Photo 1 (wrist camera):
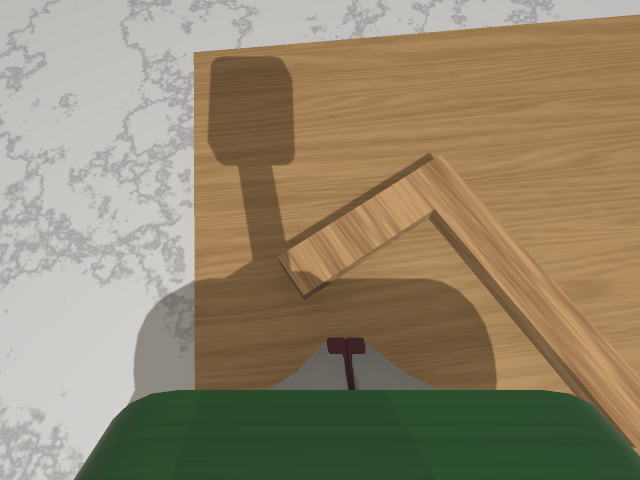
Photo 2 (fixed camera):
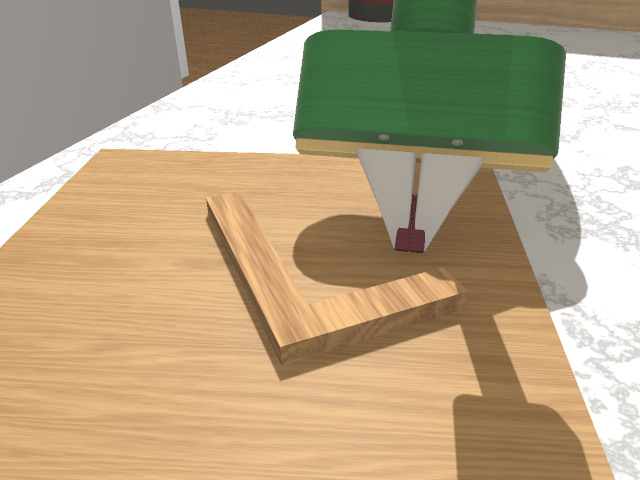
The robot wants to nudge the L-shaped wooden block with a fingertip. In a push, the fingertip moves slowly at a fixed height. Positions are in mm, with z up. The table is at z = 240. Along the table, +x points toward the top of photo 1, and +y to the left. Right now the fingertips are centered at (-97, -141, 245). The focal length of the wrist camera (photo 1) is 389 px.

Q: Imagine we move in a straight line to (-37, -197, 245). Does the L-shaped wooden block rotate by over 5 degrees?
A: Yes

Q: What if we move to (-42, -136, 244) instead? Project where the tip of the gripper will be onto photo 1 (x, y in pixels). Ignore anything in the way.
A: (332, 215)

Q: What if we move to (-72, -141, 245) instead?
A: (343, 282)

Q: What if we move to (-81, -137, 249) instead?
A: (334, 301)
